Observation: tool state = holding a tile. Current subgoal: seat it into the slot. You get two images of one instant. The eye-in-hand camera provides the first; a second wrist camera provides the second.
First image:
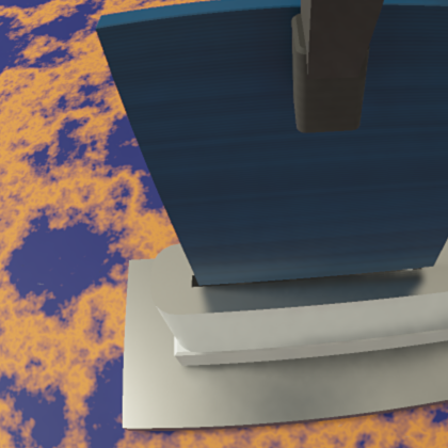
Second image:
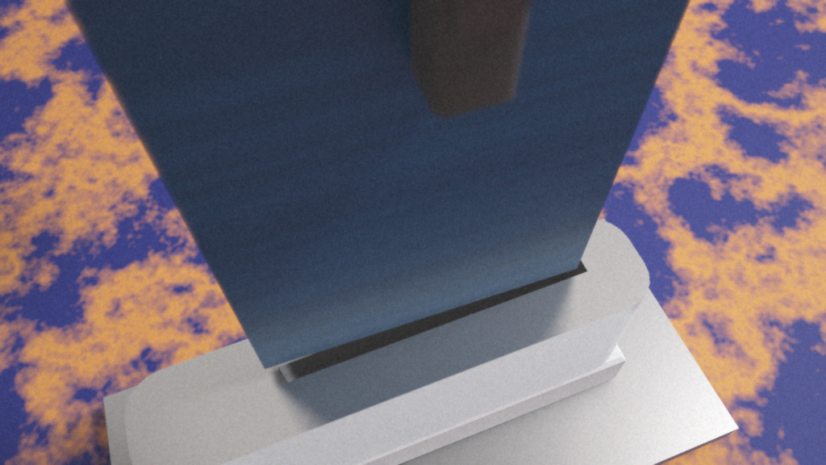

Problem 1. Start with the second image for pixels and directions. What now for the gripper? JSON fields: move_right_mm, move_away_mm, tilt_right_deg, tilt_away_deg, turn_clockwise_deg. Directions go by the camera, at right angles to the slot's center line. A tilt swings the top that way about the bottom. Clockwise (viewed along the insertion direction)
{"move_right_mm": 2.3, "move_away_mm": -0.5, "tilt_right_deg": -2, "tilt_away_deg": -1, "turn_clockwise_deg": -1}
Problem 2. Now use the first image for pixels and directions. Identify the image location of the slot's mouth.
(308, 273)
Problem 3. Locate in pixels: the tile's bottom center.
(317, 271)
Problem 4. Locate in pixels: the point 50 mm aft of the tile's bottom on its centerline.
(324, 146)
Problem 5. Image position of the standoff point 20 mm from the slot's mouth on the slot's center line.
(313, 235)
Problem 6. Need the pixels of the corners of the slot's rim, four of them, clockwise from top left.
(191, 275), (419, 257), (421, 269), (191, 287)
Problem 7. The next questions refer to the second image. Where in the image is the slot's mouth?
(437, 317)
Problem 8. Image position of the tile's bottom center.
(425, 309)
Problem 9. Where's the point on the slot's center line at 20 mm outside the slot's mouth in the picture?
(436, 268)
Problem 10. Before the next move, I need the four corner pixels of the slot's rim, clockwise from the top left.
(277, 366), (579, 256), (587, 271), (282, 384)
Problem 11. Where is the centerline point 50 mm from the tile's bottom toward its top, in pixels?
(429, 138)
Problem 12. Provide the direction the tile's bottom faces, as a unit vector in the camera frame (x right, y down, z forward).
[0.00, 0.54, 0.84]
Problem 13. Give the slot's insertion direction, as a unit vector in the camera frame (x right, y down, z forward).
[0.04, 0.53, 0.85]
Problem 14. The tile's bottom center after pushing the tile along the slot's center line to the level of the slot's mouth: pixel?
(425, 316)
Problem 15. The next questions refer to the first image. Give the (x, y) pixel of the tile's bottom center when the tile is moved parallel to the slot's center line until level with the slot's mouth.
(316, 276)
